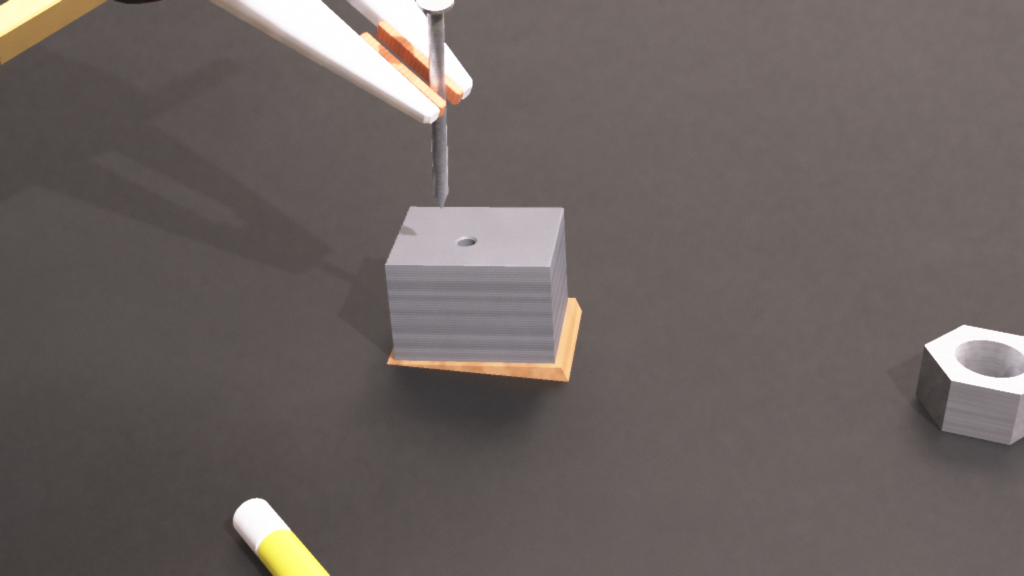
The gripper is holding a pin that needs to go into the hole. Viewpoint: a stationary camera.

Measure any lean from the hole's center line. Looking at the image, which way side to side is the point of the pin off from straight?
Left
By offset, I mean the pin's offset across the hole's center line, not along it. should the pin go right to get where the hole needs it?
yes
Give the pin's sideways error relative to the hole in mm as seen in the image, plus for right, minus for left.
-5.0 mm
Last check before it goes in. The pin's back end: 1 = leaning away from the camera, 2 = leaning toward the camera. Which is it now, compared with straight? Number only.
2
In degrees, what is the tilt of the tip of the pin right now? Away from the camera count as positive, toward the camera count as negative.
+21°
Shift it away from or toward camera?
Away
